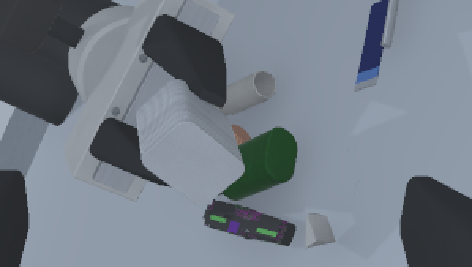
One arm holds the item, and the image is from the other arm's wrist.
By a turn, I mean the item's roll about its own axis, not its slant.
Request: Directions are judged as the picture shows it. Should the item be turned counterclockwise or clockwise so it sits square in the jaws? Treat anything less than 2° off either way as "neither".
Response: Counterclockwise

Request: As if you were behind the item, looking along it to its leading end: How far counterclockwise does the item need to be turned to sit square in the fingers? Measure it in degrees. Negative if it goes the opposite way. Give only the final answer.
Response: -14.3
